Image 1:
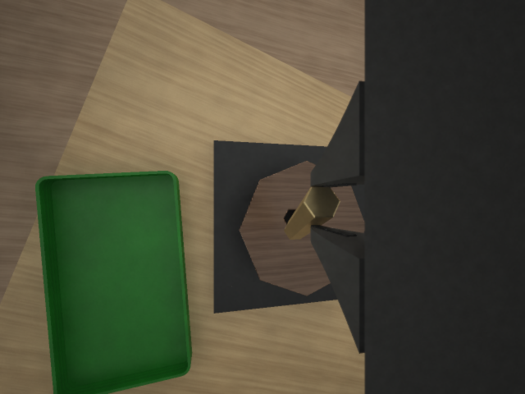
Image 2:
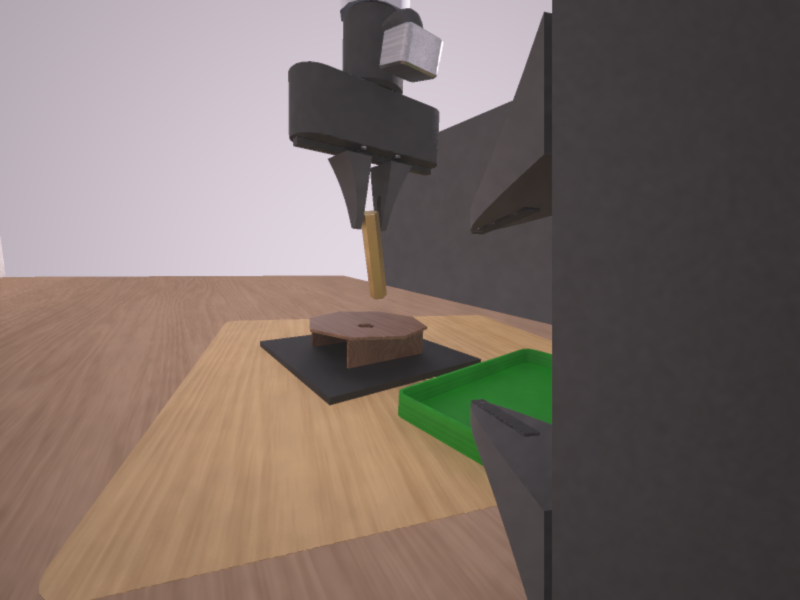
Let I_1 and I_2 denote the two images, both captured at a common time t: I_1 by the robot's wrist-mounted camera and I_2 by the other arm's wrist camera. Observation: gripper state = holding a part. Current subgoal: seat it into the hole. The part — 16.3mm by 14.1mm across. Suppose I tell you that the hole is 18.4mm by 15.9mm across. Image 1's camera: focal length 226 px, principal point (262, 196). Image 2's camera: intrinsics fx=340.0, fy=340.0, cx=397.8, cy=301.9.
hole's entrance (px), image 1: (293, 218)
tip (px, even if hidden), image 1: (294, 230)
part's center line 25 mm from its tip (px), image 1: (299, 224)
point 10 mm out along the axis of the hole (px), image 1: (297, 219)
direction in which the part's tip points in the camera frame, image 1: [-0.02, 0.30, 0.96]
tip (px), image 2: (378, 296)
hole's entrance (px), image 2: (366, 325)
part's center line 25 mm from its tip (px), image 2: (375, 272)
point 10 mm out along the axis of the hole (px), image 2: (366, 315)
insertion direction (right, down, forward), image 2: [-0.04, 0.99, 0.16]
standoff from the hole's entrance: 31.1 mm
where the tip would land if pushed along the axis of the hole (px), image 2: (377, 327)
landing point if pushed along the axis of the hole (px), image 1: (281, 225)
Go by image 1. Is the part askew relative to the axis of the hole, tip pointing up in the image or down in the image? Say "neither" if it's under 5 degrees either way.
down
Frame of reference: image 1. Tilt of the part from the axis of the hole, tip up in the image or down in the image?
down
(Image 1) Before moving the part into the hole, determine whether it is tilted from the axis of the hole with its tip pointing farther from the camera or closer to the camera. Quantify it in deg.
17 degrees farther
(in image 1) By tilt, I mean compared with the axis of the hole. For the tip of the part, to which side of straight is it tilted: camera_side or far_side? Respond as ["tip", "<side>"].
["tip", "far_side"]
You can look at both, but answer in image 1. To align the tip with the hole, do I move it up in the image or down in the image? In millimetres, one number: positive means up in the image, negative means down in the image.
9.3
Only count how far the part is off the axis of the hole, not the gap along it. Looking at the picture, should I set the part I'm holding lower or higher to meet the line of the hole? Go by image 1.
higher
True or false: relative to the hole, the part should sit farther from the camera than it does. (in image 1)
True
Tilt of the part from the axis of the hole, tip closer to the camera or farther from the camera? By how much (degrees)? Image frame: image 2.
19 degrees farther
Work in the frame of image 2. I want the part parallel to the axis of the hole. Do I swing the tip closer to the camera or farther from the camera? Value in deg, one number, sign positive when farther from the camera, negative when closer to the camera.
-19
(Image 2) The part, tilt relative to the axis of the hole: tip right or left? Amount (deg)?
8 degrees right
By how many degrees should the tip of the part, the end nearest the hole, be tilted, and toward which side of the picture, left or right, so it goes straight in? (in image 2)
8° to the left
